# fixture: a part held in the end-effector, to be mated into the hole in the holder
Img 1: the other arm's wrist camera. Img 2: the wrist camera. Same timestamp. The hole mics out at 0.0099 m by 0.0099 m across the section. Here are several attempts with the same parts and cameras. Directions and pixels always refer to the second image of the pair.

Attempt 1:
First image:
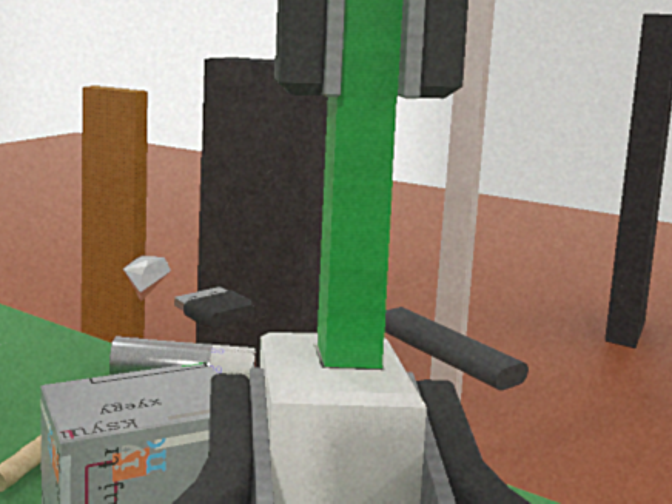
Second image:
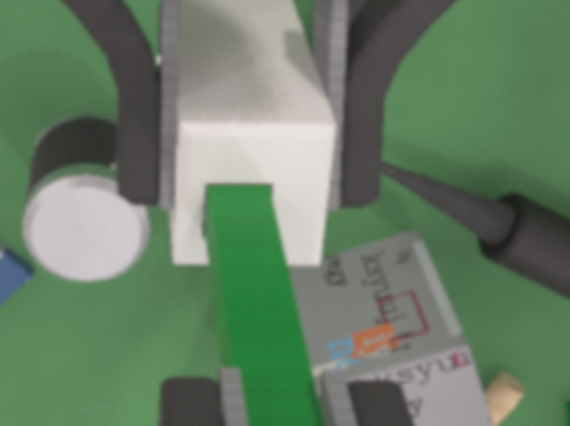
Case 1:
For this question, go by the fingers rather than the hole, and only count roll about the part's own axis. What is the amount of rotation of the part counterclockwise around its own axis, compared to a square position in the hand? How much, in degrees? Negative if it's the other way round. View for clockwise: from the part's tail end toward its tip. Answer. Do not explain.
0
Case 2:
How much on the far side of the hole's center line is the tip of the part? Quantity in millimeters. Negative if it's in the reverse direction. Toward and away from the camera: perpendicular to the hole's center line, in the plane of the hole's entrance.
-0.2
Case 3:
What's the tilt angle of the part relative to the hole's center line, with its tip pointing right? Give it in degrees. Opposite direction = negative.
0
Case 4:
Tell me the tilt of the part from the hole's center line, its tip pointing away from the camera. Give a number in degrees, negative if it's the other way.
0
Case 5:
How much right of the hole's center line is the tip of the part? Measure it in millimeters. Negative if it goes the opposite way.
0.0
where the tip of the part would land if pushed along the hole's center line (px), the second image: [236, 210]
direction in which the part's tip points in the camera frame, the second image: [0.01, -0.44, 0.90]
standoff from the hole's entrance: 0.2 mm

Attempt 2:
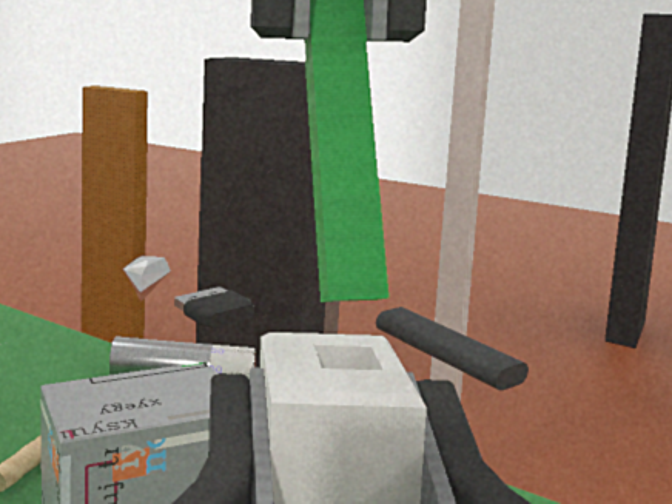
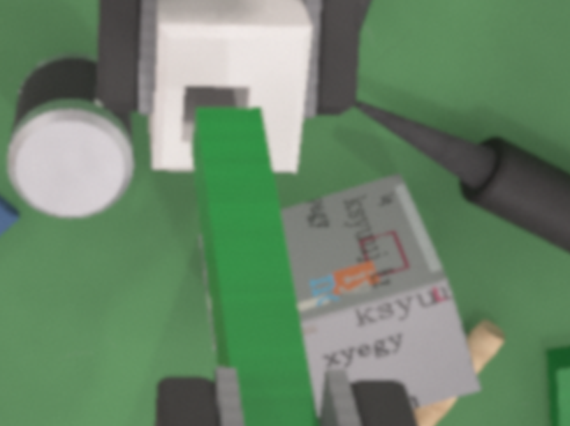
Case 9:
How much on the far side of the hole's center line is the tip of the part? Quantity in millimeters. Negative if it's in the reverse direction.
-4.1
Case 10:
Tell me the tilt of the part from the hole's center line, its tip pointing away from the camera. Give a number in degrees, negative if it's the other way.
-22
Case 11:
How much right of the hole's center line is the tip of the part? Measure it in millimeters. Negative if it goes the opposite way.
1.2
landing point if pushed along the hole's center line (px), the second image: [218, 91]
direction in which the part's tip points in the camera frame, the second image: [-0.05, -0.74, 0.67]
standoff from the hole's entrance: 11.2 mm
